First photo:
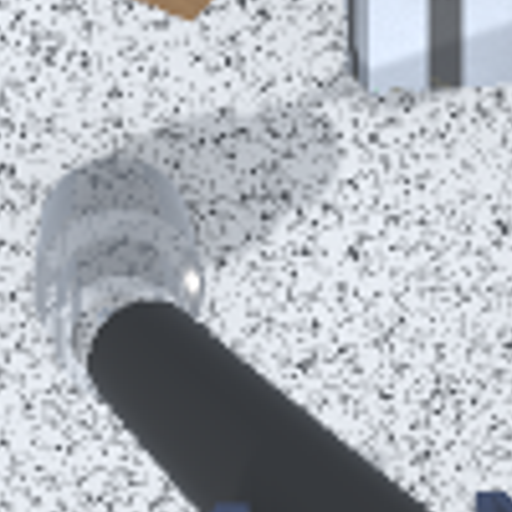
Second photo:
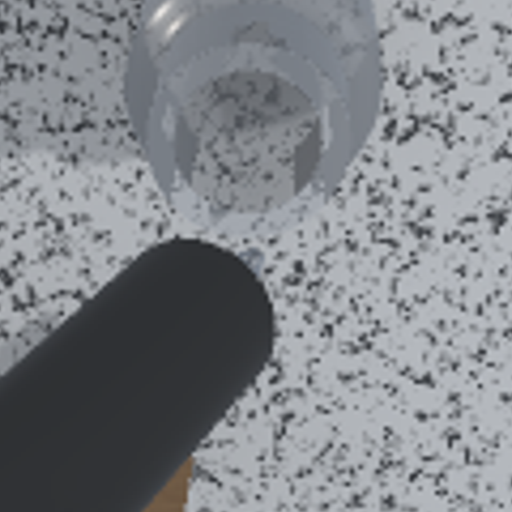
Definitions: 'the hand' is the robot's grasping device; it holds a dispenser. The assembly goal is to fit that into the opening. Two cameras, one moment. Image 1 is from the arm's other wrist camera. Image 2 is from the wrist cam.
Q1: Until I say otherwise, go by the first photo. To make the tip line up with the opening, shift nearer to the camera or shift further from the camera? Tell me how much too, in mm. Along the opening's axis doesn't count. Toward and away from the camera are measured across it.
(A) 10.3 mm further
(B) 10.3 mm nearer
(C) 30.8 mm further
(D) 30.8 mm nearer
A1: A

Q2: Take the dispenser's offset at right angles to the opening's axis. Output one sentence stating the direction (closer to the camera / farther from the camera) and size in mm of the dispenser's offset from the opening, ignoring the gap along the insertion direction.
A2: The dispenser is 10.3 mm closer to the camera.

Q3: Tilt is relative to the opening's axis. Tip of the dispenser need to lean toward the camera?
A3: Yes

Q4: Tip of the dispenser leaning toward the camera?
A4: No

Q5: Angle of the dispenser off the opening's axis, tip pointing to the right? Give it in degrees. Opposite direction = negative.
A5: -18

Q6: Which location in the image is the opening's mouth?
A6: [121, 340]

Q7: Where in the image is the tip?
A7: [103, 313]

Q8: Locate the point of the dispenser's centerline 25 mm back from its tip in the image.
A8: [157, 368]

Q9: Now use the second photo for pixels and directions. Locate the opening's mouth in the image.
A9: [247, 142]

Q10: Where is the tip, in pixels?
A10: [255, 256]

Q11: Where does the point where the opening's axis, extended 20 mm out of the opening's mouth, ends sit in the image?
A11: [243, 198]

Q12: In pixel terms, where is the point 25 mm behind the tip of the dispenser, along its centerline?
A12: [177, 335]

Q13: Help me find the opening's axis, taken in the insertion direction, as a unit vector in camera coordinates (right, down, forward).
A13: [0.15, -0.44, 0.88]

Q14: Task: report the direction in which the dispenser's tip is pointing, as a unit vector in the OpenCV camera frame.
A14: [0.46, -0.41, 0.79]

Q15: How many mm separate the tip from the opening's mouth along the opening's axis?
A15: 11.0 mm

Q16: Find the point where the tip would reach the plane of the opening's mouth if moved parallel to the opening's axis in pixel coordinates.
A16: [257, 223]

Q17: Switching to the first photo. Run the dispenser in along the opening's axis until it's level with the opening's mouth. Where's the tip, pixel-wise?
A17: [102, 288]

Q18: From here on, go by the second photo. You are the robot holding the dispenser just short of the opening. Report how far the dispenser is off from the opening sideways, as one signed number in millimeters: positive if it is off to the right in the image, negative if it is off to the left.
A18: +1.8 mm

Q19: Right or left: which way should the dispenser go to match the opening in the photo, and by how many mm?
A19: Left, 1.8 mm
